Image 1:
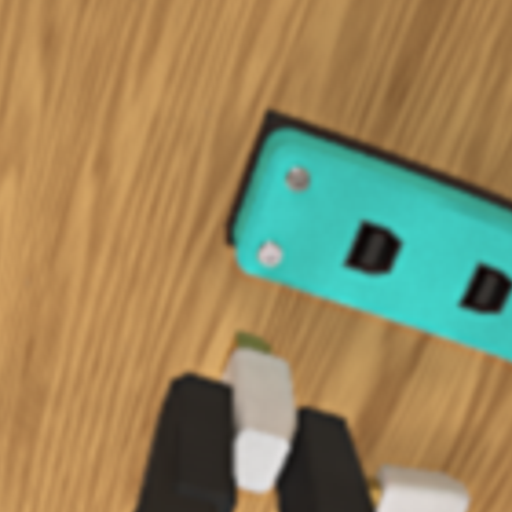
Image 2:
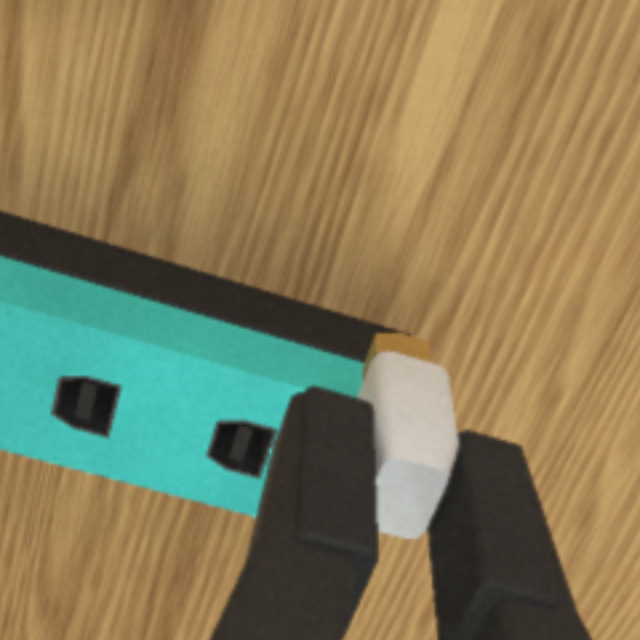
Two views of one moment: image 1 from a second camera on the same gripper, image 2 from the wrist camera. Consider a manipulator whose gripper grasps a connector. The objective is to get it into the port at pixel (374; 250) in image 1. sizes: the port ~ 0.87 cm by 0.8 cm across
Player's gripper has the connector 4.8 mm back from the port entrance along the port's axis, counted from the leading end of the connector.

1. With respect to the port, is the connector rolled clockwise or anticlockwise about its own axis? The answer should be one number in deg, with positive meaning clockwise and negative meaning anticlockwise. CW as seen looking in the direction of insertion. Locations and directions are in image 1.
0

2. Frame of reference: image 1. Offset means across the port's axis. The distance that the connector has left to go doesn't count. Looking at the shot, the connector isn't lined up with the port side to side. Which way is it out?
Left

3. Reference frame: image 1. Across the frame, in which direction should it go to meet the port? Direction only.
right

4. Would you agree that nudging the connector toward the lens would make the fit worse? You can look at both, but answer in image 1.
No

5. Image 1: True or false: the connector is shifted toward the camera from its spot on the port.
False
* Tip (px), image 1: [247, 353]
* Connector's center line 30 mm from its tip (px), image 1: [254, 446]
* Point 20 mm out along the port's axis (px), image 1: [396, 292]
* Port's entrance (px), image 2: [240, 446]
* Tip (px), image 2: [394, 357]
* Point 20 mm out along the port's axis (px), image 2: [227, 529]
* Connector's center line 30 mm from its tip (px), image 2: [402, 479]
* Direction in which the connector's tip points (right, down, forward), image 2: [0.00, -0.56, 0.83]
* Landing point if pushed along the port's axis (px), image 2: [393, 340]
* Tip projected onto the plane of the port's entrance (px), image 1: [246, 341]

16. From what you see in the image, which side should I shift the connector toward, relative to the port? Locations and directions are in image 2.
The left

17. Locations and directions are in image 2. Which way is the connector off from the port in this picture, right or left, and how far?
Right, 21.3 mm
